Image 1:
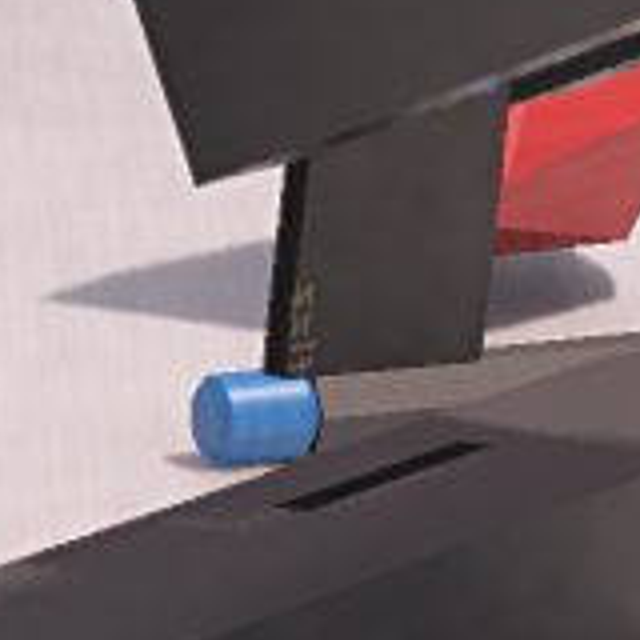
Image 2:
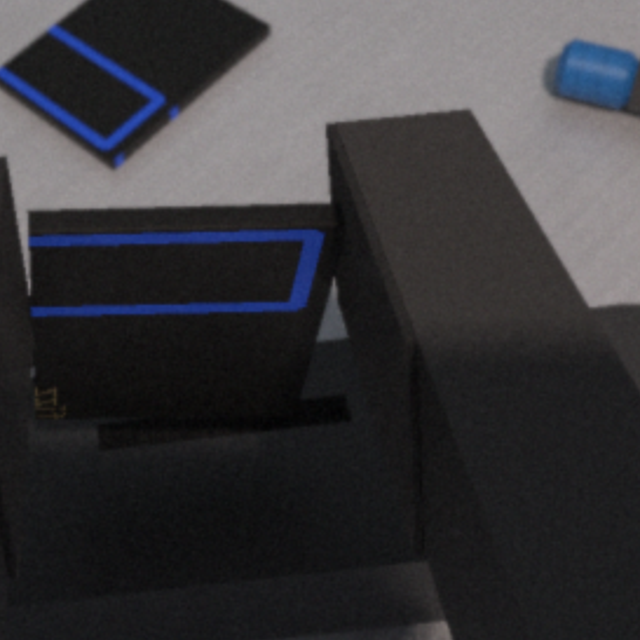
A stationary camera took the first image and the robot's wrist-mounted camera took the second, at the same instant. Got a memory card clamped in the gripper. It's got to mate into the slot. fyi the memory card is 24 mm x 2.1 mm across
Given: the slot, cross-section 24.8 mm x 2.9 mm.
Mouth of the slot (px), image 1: (385, 475)
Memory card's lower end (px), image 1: (372, 369)
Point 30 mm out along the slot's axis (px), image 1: (385, 56)
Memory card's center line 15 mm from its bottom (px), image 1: (396, 156)
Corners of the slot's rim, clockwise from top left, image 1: (271, 506), (459, 440), (494, 445), (307, 511)
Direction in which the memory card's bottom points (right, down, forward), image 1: [-0.11, 0.99, 0.06]
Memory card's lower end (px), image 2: (163, 407)
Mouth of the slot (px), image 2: (222, 422)
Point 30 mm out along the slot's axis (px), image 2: (207, 248)
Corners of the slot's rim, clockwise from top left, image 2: (96, 424), (345, 394), (352, 421), (99, 451)
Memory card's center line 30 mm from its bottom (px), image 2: (185, 230)
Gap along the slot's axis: 9 mm
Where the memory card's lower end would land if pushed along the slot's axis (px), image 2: (170, 452)
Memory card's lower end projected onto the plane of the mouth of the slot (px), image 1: (372, 494)
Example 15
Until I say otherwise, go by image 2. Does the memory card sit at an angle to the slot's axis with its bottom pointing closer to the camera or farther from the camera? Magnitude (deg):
Farther, 3°
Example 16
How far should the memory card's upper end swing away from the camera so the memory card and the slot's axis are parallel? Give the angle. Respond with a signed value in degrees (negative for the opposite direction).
3
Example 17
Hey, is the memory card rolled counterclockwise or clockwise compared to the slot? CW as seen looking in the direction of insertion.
Clockwise
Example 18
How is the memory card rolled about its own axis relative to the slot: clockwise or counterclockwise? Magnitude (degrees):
Clockwise, 3°
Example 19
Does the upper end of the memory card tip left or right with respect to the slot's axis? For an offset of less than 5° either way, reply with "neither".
Right
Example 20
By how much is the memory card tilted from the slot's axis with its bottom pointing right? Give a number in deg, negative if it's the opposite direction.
-7
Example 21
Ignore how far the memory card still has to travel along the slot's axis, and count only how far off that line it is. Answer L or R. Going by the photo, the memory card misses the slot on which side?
L
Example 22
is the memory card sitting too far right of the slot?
no
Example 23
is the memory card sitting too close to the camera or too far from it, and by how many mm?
too close to the camera, 3 mm
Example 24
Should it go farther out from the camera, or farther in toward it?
Farther out from the camera, 3 mm.
